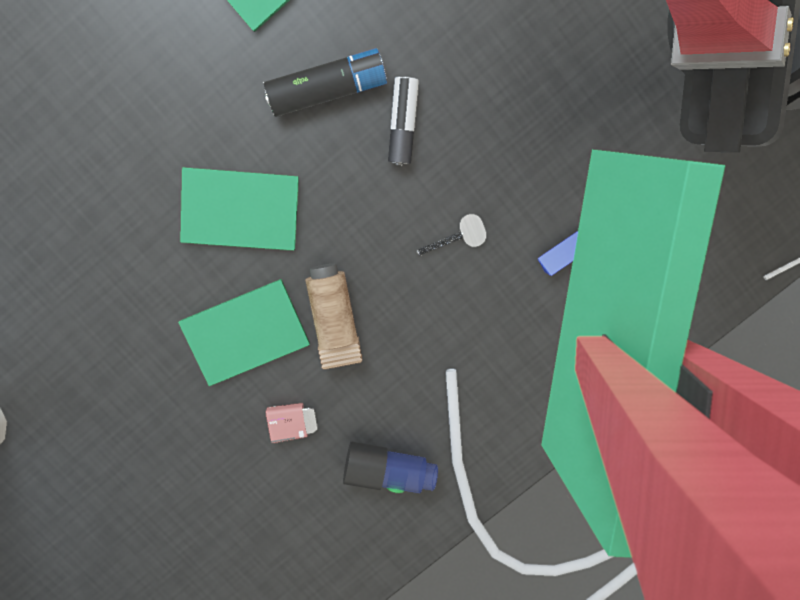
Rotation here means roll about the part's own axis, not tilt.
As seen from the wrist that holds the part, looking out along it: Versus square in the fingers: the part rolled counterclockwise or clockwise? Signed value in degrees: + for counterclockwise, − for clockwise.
-7

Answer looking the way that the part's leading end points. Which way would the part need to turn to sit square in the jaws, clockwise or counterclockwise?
Counterclockwise
